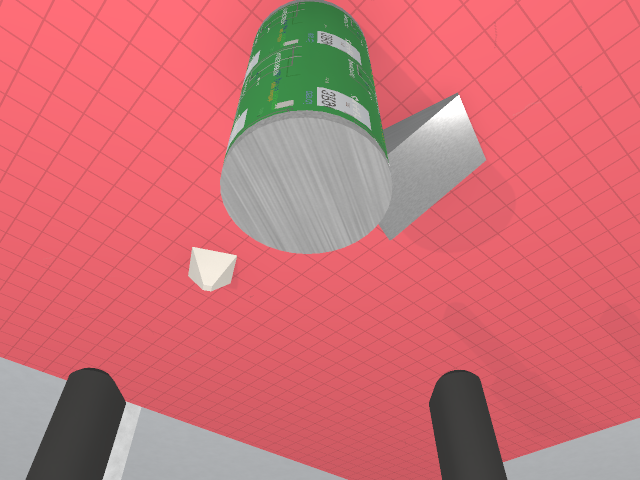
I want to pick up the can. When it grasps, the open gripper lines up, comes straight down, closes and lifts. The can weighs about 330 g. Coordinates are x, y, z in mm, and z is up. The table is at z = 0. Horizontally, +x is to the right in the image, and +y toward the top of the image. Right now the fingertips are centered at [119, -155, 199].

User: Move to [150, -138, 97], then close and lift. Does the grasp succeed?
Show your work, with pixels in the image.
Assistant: Open fingertips: [259, 134] and [470, 136]
Their height above the table: 97 mm
Way in: a finger hits the can at [227, 156].
Answer: No.
